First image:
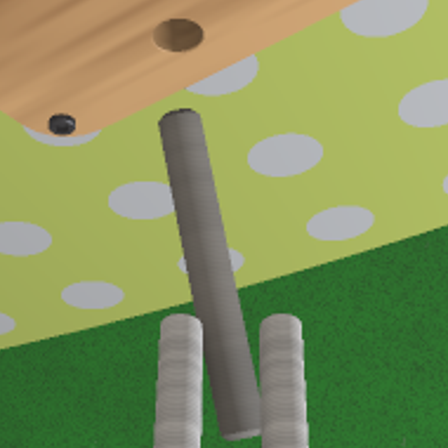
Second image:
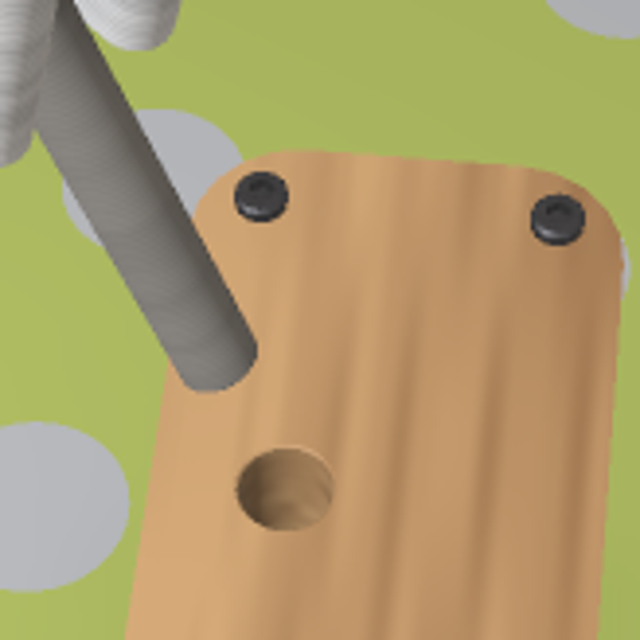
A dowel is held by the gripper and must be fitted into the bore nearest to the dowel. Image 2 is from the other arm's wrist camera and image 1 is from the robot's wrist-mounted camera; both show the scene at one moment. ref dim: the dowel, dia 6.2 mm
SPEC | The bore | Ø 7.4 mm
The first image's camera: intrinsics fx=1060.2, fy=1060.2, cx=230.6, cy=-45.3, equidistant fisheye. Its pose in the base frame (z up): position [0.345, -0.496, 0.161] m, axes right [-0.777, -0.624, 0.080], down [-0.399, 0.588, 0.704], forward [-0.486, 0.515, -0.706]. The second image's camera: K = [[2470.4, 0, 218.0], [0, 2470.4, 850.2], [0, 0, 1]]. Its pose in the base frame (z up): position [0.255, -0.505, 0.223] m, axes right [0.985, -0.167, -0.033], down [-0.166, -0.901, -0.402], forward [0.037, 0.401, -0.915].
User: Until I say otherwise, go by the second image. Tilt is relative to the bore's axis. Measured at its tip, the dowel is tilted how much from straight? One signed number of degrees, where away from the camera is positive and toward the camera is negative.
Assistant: -8°
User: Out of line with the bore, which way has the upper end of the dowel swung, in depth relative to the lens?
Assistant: Away from the lens
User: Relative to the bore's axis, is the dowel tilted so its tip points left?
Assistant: No
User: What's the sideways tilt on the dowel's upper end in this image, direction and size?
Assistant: Left, 19°
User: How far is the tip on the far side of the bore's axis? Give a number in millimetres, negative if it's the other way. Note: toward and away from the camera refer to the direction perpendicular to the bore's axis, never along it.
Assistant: 5
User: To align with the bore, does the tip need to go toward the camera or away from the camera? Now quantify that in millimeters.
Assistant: Toward, 5 mm
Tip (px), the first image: (178, 113)
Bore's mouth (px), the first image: (177, 36)
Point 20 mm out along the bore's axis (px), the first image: (184, 150)
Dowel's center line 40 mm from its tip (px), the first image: (234, 388)
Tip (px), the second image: (223, 367)
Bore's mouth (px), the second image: (285, 487)
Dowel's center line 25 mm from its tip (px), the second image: (86, 123)
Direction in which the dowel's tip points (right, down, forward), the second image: [0.36, 0.49, 0.79]
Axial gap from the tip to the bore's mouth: 9 mm
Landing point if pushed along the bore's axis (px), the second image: (226, 435)
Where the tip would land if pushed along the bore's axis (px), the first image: (175, 65)
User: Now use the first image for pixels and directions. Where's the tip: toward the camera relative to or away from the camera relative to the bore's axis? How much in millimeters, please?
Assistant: Away, 7 mm
